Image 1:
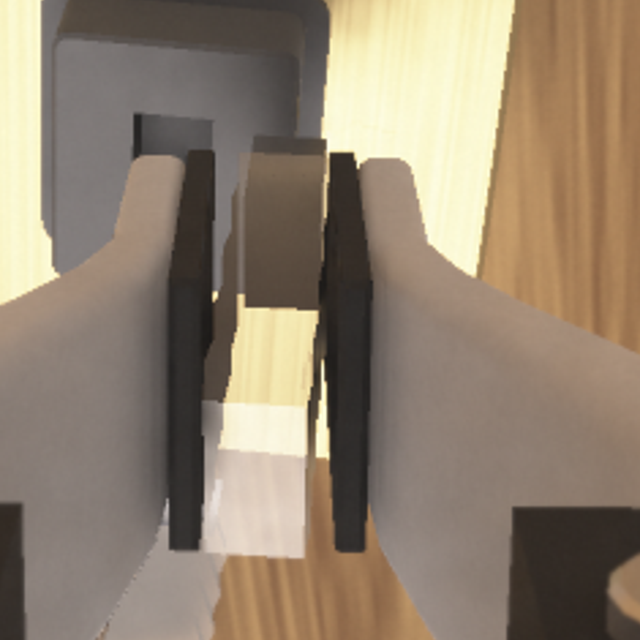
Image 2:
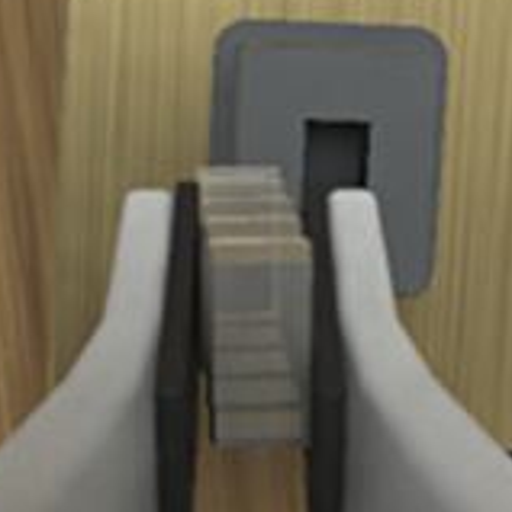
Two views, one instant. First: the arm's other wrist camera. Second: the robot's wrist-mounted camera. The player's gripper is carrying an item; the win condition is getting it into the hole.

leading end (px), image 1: (290, 188)
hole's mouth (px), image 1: (171, 172)
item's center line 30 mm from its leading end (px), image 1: (257, 454)
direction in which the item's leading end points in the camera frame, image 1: [0.07, -0.51, 0.86]
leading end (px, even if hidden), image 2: (234, 227)
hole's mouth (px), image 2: (335, 175)
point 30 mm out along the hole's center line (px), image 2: (391, 265)
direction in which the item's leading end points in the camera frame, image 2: [-0.07, -0.08, 0.99]
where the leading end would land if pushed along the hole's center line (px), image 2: (230, 210)
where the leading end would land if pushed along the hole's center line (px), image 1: (295, 144)
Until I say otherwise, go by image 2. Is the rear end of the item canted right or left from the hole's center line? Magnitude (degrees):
0 degrees
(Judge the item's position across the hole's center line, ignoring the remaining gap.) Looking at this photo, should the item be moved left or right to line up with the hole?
It should be moved right.
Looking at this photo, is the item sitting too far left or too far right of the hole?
It's sitting too far left.
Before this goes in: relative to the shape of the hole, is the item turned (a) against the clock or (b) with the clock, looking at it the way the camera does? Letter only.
a
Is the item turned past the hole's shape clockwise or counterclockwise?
counterclockwise
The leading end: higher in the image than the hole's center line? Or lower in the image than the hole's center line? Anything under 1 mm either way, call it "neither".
lower
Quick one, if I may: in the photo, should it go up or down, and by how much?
Up, 3.2 mm
